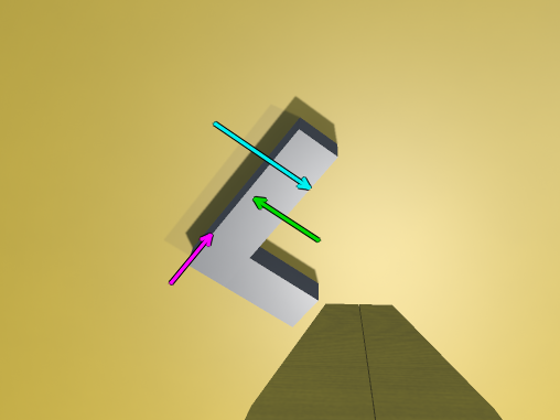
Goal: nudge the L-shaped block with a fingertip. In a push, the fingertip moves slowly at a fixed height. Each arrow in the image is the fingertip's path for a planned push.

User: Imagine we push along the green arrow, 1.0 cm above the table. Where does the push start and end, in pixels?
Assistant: From (318, 240) to (255, 199)

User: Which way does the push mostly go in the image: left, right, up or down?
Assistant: left

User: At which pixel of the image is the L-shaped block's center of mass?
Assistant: (264, 232)

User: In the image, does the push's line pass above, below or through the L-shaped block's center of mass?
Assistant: Above it

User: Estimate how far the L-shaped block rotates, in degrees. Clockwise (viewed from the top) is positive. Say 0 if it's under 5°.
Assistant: -24
